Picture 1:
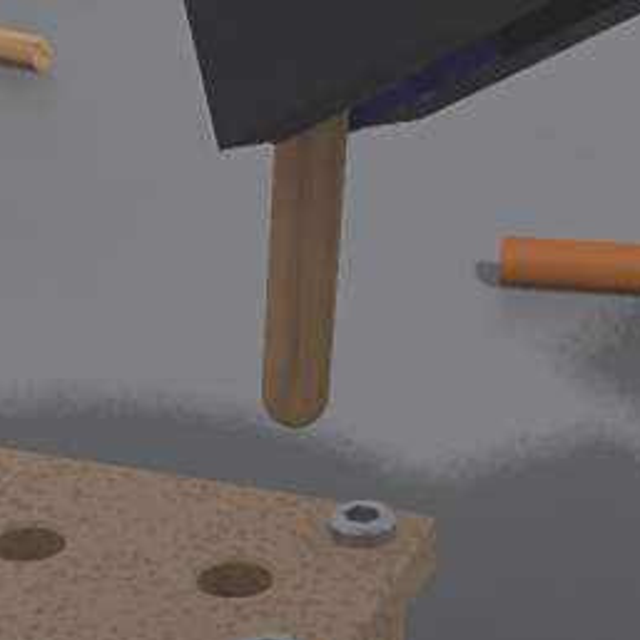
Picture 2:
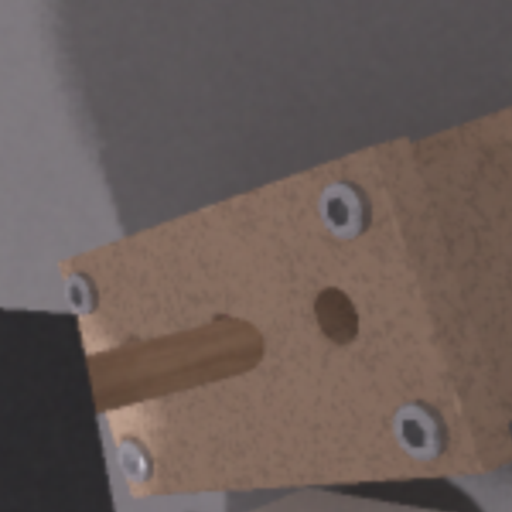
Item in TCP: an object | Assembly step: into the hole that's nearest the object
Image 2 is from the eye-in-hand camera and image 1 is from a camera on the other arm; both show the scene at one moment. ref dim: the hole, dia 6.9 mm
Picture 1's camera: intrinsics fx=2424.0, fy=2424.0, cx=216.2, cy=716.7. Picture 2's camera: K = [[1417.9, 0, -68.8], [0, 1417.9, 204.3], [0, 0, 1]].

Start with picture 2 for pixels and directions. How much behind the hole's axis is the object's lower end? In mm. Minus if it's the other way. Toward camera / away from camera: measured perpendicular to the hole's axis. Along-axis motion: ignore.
-5.6
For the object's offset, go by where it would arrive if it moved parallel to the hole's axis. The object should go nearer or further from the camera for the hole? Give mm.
Further, 5.6 mm.
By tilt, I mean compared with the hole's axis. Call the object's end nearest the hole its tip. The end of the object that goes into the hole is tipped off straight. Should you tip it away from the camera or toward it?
toward
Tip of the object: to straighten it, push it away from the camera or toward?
Toward
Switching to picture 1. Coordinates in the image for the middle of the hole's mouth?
(234, 575)
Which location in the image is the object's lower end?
(293, 424)
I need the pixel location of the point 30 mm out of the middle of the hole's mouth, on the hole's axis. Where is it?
(225, 265)
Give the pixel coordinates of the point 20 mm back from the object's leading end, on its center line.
(307, 200)
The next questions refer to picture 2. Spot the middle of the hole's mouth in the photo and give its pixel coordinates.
(333, 317)
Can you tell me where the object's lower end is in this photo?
(256, 340)
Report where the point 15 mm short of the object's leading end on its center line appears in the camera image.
(144, 370)
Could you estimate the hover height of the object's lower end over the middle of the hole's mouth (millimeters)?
15.7 mm
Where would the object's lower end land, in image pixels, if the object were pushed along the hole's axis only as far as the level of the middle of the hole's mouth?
(364, 302)
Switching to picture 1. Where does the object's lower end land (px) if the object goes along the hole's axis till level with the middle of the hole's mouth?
(295, 581)
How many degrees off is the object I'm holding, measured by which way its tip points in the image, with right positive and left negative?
-4°
